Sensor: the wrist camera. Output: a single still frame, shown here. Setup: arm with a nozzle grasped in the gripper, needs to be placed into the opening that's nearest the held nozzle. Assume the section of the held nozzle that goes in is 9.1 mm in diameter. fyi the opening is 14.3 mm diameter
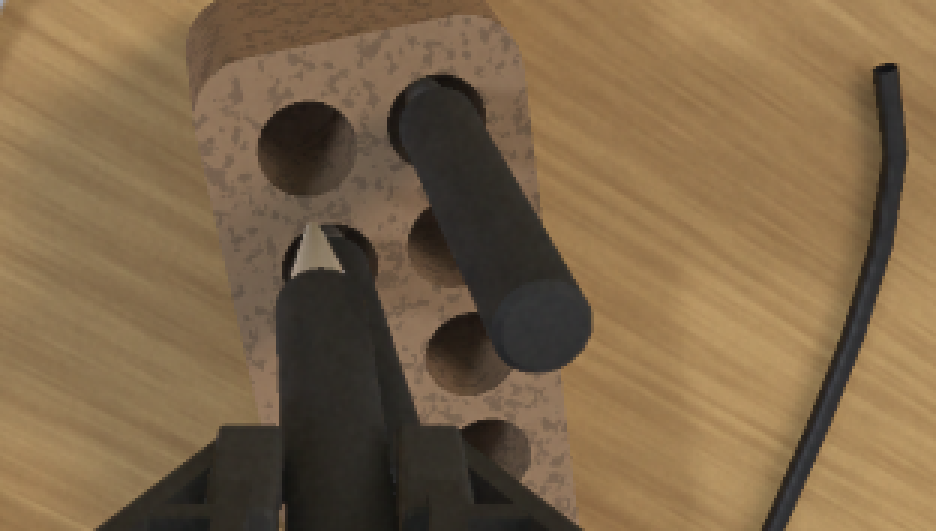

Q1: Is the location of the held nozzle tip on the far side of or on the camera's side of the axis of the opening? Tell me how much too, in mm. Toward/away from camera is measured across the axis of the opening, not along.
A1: Far side, 5.3 mm

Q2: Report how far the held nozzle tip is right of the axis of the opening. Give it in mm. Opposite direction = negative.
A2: -2.2
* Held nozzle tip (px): [312, 227]
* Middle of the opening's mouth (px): [307, 149]
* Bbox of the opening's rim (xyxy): [257, 100, 357, 196]
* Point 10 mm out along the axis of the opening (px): [314, 174]
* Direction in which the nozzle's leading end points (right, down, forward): [-0.05, -0.48, 0.87]
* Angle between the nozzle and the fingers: 9°
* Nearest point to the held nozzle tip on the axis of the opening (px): [318, 187]
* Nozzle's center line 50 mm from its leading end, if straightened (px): [359, 400]
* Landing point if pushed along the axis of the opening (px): [302, 187]
